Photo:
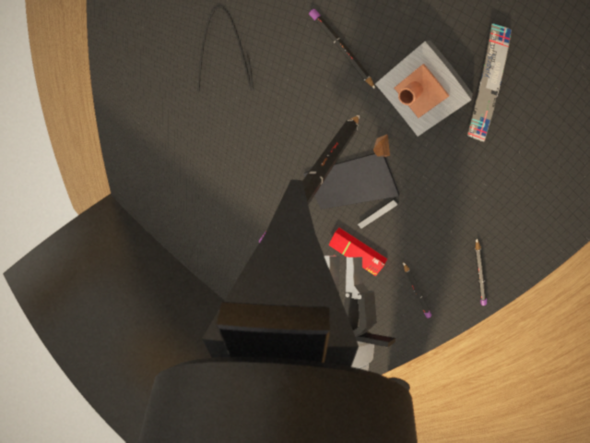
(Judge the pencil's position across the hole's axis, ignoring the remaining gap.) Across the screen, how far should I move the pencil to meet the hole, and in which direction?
14.7 mm to the right
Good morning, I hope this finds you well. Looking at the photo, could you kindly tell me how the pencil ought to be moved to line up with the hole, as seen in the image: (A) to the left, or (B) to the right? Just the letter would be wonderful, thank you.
B
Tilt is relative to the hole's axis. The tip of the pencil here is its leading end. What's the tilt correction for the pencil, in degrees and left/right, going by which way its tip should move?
5.1° right
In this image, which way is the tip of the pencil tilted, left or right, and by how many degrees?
Left, 5.1 degrees
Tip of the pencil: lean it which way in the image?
Right
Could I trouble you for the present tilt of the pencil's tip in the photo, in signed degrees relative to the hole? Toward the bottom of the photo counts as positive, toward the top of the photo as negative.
-9.7°
